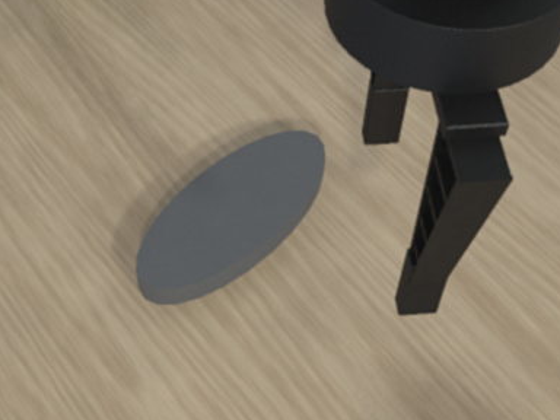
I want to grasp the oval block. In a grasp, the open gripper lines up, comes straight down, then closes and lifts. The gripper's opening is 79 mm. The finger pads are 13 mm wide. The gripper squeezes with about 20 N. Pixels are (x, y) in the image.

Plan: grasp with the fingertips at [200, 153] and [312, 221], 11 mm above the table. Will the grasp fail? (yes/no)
no
